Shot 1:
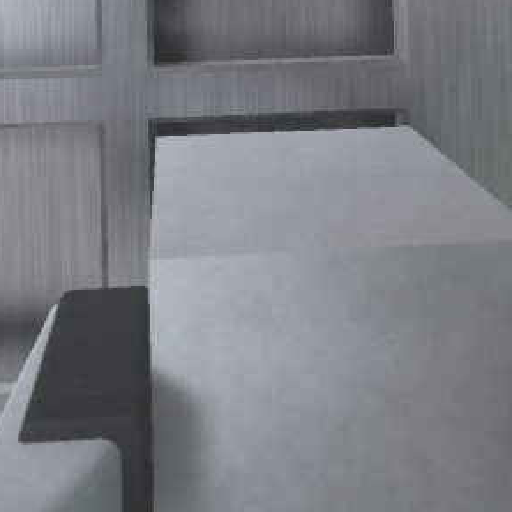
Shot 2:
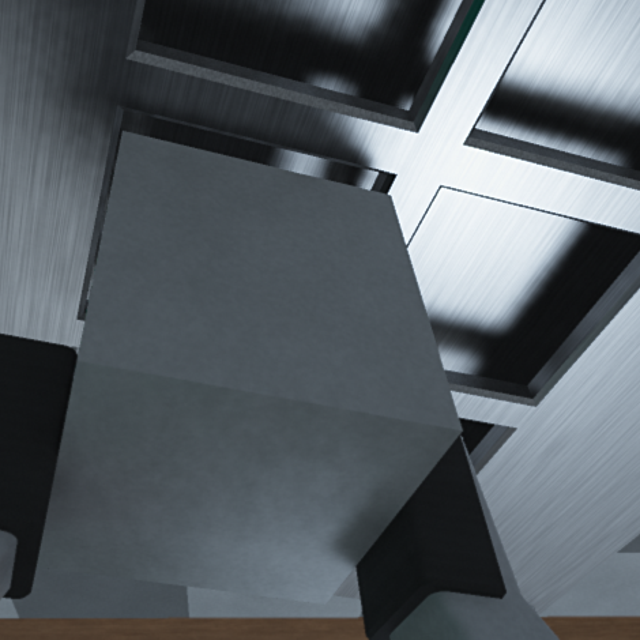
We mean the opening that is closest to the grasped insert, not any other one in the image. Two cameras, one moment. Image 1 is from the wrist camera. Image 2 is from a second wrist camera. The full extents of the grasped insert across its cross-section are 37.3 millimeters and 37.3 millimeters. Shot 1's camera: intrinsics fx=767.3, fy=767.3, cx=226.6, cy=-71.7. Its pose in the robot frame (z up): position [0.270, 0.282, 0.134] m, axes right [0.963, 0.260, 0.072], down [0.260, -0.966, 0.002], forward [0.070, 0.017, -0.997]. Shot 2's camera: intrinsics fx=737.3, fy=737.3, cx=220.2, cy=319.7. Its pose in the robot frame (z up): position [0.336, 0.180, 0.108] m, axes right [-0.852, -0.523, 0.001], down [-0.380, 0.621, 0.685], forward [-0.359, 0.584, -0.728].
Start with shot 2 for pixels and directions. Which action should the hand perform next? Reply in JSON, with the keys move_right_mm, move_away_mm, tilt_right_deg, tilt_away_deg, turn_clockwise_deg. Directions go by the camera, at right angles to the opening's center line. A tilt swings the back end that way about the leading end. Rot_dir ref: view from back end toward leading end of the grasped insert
{"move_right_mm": -0.1, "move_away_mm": 0.3, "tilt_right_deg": 0, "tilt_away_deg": 0, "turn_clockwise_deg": 0}
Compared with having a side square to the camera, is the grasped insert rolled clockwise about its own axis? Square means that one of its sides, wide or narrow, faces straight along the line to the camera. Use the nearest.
yes
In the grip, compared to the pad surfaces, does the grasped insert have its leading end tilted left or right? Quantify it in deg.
0°
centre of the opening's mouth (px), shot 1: x=283, y=244
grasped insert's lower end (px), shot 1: x=287, y=258
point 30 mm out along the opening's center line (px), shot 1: x=321, y=353
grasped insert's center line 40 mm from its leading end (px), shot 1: x=351, y=442
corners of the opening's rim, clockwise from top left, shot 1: x=154, y=124, x=403, y=114, x=408, y=361, x=160, y=377
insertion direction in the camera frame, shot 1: [-0.07, 0.00, 1.00]
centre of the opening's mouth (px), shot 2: x=223, y=252
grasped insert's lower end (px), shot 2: x=224, y=269
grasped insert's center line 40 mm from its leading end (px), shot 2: x=225, y=500
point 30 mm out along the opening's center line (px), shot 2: x=224, y=402
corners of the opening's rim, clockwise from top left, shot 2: x=123, y=113, x=388, y=178, x=299, y=358, x=83, y=316
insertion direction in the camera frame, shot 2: [0.00, -0.69, 0.73]
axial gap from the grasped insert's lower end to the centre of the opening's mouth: 4.4 mm
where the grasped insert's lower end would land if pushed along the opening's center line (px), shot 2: x=224, y=251
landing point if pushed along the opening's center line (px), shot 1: x=283, y=246
